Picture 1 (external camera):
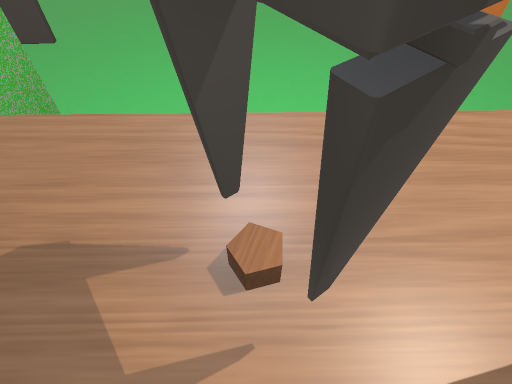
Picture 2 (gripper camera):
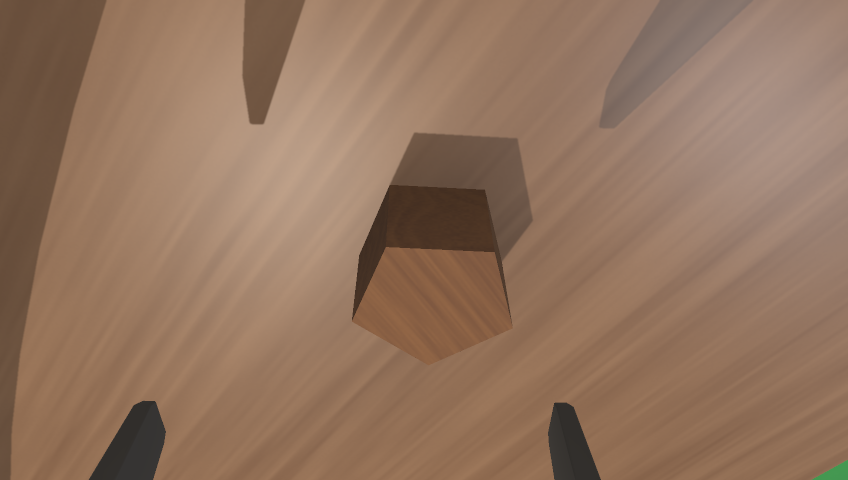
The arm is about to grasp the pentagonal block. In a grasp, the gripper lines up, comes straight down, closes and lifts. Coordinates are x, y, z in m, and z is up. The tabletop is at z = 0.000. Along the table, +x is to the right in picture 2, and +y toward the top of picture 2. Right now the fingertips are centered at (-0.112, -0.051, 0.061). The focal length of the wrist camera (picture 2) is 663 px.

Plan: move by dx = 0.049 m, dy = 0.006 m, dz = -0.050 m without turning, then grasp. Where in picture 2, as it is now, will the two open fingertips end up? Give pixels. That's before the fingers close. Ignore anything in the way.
(422, 231) and (721, 234)

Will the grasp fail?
Yes

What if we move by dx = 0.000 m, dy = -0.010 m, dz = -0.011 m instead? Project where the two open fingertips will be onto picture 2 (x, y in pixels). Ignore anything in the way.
(189, 402) and (537, 403)
